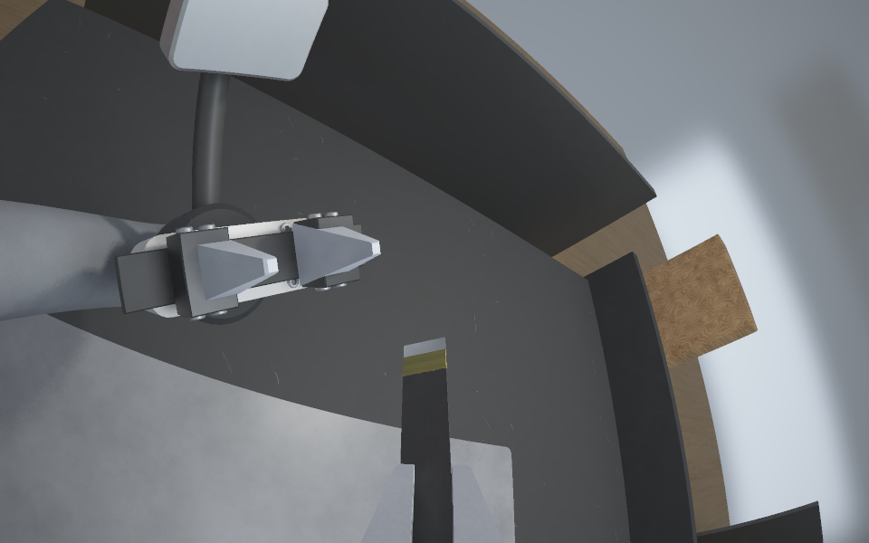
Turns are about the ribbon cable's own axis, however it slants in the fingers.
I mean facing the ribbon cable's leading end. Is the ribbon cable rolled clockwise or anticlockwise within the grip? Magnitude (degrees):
18 deg clockwise
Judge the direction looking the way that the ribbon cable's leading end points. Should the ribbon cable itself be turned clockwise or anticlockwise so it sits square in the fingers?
clockwise
